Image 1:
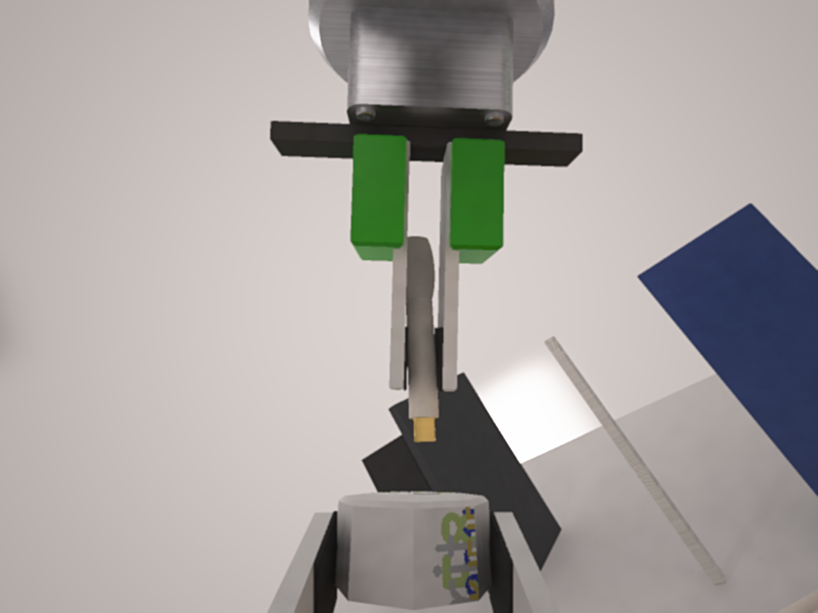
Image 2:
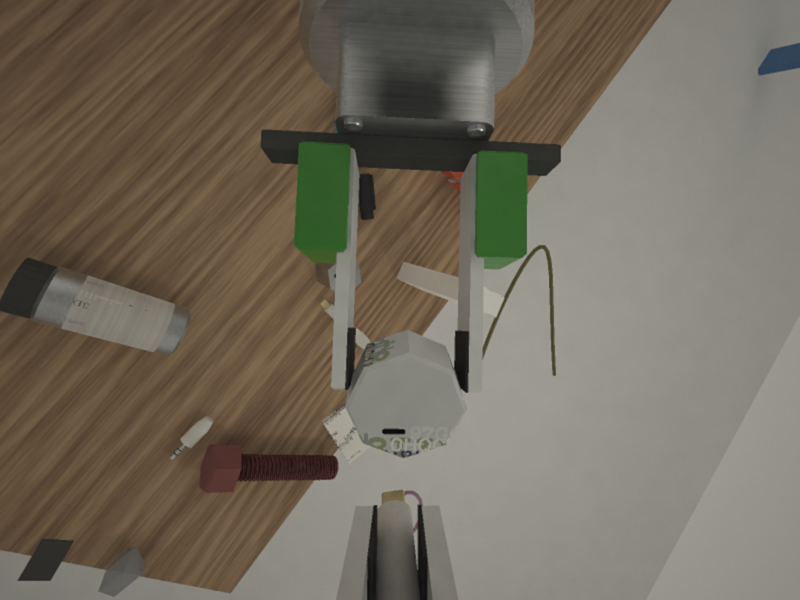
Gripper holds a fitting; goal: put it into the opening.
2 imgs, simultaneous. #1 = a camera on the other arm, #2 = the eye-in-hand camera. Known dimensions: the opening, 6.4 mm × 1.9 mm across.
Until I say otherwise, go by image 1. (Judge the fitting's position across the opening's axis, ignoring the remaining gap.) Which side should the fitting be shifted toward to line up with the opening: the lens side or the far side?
the lens side

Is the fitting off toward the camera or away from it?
away

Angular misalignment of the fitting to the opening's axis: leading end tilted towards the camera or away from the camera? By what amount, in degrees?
1 degree away

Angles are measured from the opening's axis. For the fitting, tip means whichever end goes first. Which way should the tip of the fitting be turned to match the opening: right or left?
Left

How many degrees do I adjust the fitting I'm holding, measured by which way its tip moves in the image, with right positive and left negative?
-2°

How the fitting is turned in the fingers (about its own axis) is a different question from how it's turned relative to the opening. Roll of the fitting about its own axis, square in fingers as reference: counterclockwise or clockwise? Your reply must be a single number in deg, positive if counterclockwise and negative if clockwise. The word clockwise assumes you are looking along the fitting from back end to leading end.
+7
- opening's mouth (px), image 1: [426, 493]
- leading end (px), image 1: [425, 441]
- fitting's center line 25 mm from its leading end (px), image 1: [421, 350]
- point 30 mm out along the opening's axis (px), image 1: [425, 368]
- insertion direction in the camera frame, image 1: [0.00, 0.93, -0.37]
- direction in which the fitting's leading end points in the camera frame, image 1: [0.03, 0.94, -0.35]
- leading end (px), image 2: [392, 492]
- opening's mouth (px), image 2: [393, 431]
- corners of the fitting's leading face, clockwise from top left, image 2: [381, 492], [403, 489], [404, 492], [381, 496]
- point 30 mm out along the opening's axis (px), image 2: [394, 528]
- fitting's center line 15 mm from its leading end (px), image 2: [395, 547]
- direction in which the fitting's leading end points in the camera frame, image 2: [-0.06, -0.29, 0.96]
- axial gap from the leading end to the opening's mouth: 12.1 mm
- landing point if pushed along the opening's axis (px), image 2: [392, 458]
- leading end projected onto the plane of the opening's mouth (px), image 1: [425, 491]

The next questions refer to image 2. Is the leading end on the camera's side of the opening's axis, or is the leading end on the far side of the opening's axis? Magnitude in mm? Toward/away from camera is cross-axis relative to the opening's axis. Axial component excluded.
8.7 mm to the far side

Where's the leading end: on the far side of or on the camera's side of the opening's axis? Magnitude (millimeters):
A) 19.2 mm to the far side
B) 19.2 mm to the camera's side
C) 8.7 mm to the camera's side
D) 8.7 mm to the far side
D
